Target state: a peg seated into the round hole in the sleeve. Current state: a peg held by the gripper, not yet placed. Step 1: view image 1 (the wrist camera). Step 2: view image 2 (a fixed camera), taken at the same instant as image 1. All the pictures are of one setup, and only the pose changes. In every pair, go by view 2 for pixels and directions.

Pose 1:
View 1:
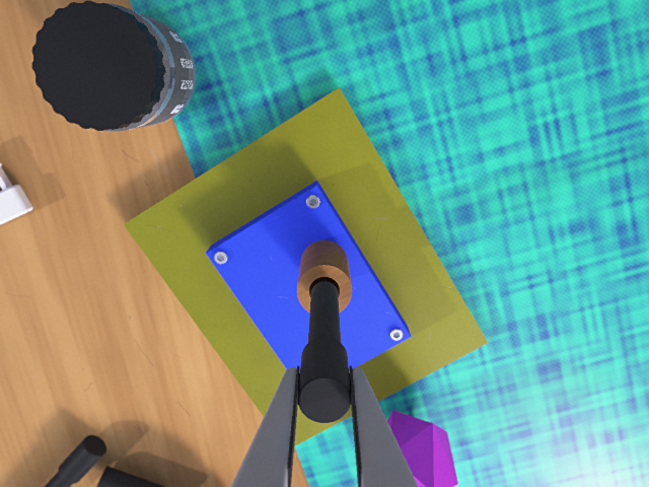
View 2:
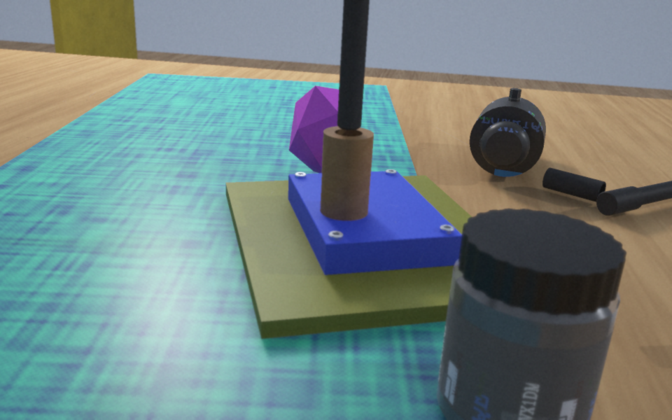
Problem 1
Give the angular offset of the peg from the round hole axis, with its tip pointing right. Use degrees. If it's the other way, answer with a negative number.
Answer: 0
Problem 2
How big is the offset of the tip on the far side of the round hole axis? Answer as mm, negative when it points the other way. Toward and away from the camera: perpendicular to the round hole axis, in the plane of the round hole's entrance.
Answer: 0
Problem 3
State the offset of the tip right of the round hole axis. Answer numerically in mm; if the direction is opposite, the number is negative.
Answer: 0
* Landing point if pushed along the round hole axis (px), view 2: (348, 132)

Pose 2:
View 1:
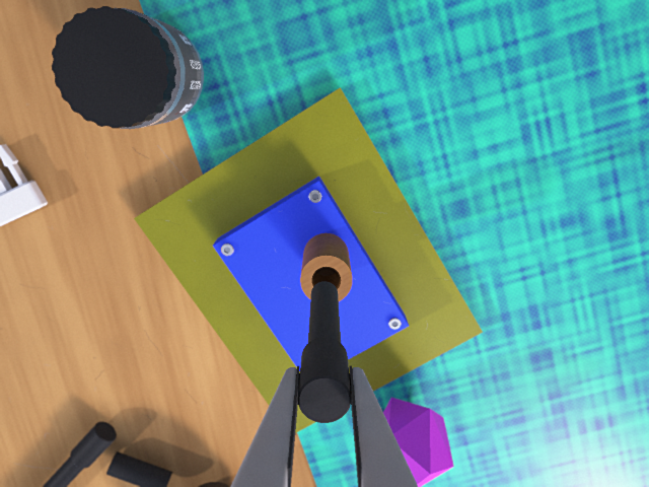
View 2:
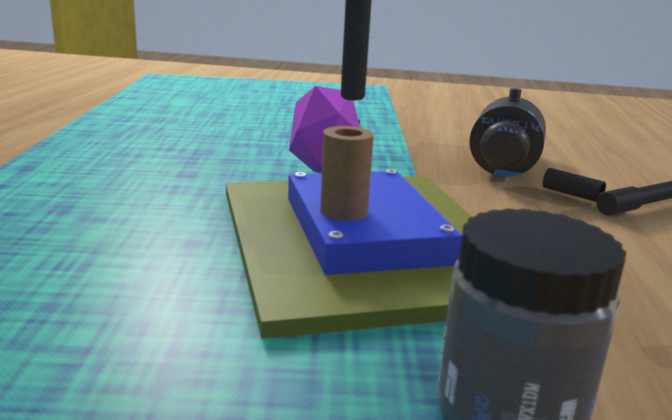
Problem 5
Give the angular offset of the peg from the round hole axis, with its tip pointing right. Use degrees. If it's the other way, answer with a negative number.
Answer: 0
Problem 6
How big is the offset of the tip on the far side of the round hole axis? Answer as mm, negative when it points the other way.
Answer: 0
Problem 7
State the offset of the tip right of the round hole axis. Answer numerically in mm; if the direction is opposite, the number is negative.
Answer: 1
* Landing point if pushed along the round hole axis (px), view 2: (350, 132)

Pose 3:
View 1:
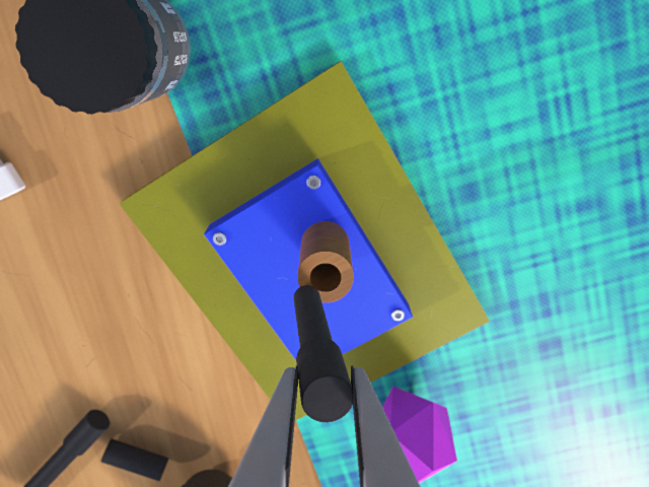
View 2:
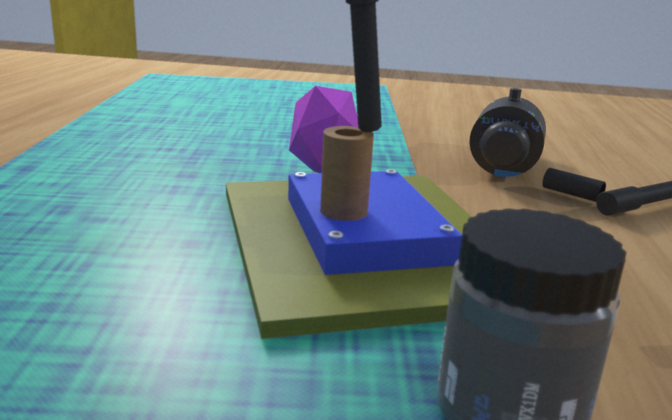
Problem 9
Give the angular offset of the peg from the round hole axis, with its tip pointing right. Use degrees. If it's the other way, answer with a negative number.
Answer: 7
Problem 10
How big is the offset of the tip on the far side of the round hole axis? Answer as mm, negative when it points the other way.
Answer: 6
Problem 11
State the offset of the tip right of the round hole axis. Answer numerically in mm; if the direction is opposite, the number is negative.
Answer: 10
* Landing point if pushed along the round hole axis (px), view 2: (369, 130)
